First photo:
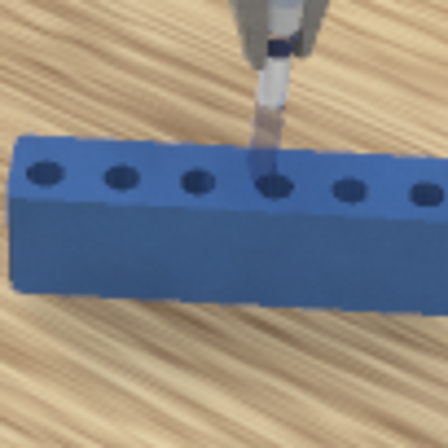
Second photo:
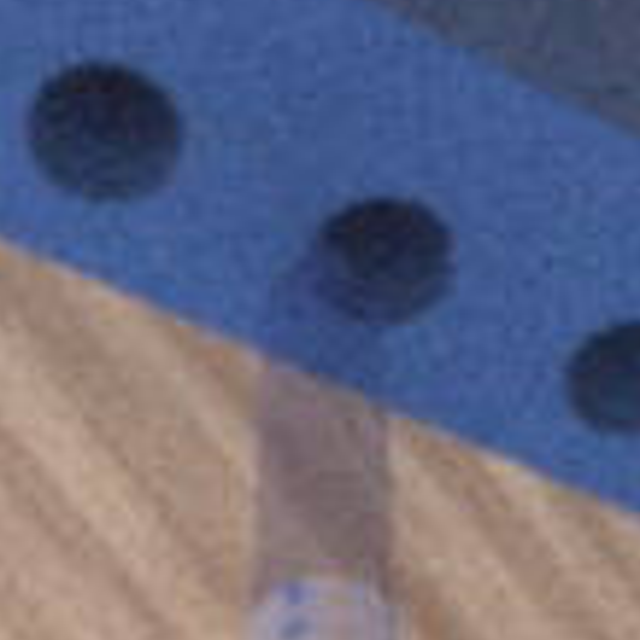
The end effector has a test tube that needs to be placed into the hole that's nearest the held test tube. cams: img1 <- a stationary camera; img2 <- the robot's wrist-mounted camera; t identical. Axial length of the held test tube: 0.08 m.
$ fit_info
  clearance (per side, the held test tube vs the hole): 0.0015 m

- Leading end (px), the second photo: (320, 253)
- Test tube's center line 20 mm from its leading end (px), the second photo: (322, 420)
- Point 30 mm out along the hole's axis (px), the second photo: (396, 490)
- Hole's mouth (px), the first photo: (274, 186)
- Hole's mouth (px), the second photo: (382, 263)
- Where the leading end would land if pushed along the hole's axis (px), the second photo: (320, 249)

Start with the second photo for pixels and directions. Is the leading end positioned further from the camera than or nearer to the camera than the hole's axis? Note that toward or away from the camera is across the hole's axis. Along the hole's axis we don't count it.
Nearer
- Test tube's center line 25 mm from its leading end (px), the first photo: (266, 131)
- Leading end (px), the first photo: (258, 186)
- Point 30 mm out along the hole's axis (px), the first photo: (279, 112)
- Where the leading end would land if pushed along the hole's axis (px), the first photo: (258, 188)

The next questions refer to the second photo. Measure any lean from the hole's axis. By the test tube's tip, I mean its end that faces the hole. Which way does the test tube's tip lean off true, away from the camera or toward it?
Toward

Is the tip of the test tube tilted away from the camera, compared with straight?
No

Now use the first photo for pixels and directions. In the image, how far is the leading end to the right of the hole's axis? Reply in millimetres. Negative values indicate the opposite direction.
-5

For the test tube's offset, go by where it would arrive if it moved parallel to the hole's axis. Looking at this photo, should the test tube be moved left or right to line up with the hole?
It should be moved right.
